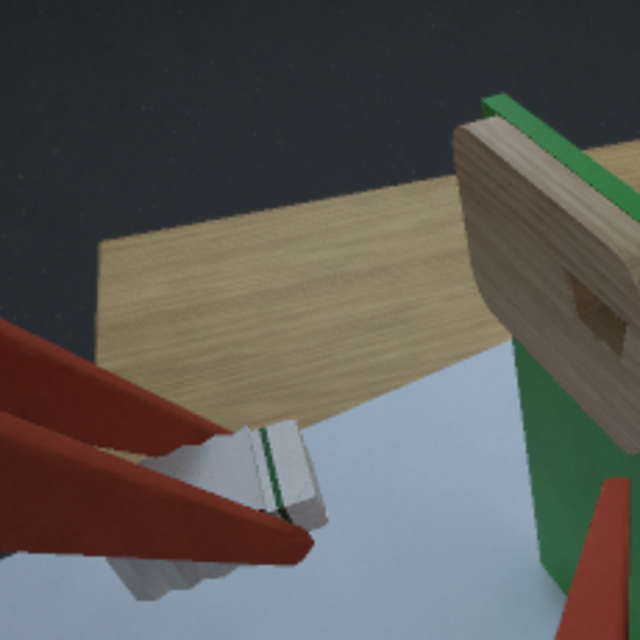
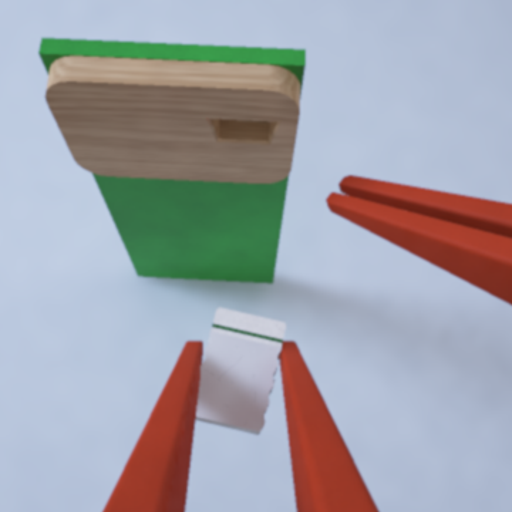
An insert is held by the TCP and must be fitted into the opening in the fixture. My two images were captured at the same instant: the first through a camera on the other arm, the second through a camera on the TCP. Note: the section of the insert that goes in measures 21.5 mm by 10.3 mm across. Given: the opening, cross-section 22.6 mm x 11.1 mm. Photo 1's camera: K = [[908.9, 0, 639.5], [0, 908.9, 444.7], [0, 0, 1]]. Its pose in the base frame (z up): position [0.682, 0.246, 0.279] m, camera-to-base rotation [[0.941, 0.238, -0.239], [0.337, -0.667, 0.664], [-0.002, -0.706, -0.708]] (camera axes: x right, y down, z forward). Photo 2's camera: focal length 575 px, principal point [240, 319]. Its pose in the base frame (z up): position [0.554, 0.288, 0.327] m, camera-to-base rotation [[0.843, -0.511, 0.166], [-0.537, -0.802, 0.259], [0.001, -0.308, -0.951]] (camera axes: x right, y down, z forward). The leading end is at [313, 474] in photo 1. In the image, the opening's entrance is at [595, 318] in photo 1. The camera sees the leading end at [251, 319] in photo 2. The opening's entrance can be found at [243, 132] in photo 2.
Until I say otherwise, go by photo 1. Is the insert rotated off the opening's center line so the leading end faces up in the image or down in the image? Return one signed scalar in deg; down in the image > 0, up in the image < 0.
+5
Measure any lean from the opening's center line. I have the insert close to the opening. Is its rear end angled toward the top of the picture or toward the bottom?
Top
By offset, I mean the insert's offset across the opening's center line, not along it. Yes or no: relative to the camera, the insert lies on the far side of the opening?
No
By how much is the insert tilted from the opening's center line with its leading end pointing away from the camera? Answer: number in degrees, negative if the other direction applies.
-9
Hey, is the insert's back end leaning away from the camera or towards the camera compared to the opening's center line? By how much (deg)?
away, 9 degrees
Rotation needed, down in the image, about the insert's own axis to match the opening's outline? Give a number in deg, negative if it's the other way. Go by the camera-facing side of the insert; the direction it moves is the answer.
0
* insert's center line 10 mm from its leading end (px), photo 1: [257, 492]
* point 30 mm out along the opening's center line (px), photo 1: [468, 370]
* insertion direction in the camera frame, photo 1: [0.82, -0.40, 0.40]
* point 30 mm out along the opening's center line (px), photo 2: [238, 210]
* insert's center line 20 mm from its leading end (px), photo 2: [236, 381]
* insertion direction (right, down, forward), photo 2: [0.05, -0.95, 0.31]
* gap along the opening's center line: 65 mm
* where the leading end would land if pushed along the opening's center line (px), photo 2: [260, 139]
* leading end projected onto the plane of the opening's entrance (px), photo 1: [611, 346]
